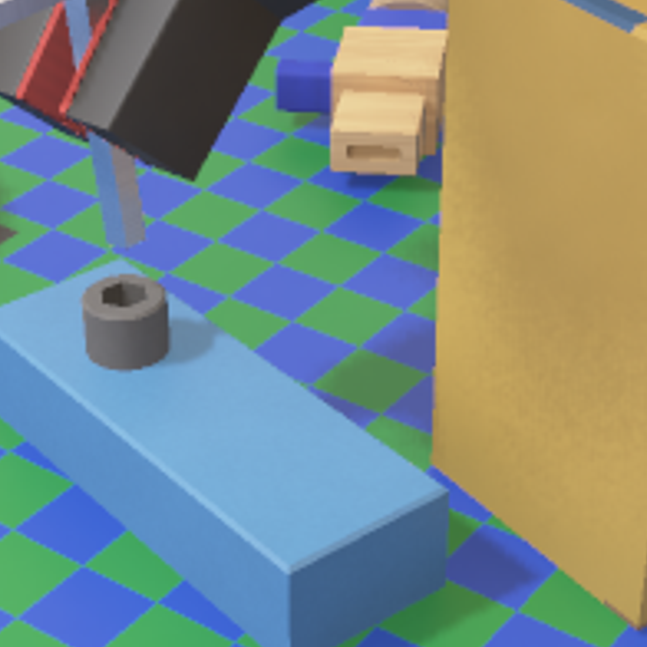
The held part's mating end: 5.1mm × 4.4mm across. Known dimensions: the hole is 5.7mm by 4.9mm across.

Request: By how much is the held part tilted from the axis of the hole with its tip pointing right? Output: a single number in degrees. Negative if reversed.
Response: 4.0

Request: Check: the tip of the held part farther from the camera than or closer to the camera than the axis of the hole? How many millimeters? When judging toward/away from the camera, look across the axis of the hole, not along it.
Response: 2.2 mm farther

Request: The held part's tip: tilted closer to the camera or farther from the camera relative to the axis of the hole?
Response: farther

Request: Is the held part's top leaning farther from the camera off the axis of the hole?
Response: no

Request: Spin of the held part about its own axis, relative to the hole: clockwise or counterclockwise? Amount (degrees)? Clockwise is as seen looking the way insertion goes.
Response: Can't tell exactly from this view: somewhere between 18.0 deg clockwise and 15.0 deg counterclockwise. I'd look again from closer, or from another side.
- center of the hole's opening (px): (123, 294)
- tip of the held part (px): (126, 236)
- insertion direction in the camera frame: [0.03, 0.80, 0.60]
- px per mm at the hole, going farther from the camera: 4.7
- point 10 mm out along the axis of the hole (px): (117, 216)
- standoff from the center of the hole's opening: 6.1 mm
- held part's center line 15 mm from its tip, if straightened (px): (116, 114)
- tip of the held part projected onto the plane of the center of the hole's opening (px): (130, 283)
